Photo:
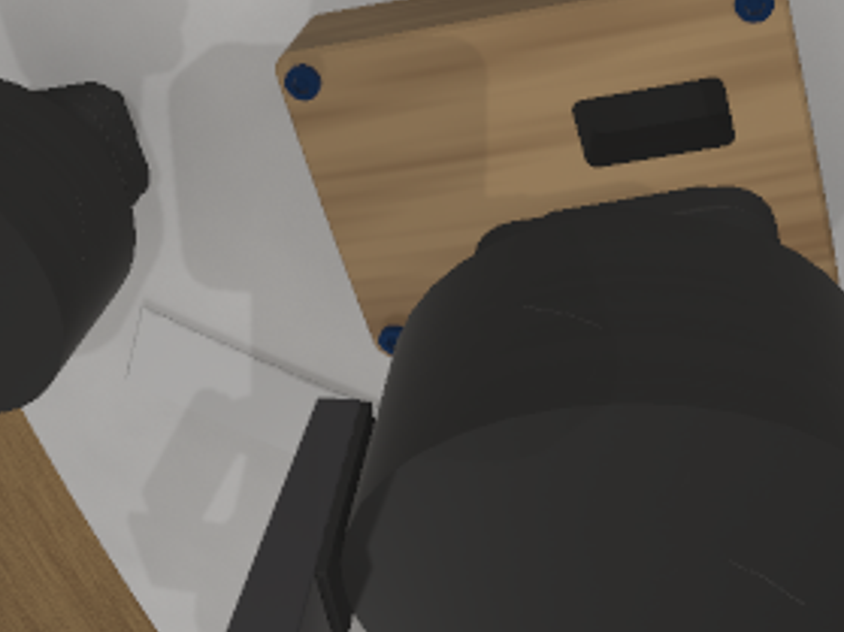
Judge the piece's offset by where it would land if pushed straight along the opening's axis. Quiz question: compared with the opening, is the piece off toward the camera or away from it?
Toward it
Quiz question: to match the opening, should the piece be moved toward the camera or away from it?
Away from it
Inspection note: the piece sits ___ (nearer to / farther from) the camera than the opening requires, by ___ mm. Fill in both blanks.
Nearer to, 2.8 mm
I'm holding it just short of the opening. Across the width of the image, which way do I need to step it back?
To the right.
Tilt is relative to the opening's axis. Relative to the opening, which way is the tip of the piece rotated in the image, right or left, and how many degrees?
Left, 3.1 degrees
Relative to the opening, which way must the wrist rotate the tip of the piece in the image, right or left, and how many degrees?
Right, 3.1 degrees
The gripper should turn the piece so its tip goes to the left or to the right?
So the tip goes to the right.
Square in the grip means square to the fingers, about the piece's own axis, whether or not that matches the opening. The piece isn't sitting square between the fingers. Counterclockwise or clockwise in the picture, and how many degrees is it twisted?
Counterclockwise, 11.0°
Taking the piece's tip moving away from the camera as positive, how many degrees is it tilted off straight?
-2.0°
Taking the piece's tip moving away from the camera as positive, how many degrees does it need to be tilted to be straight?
2.0°
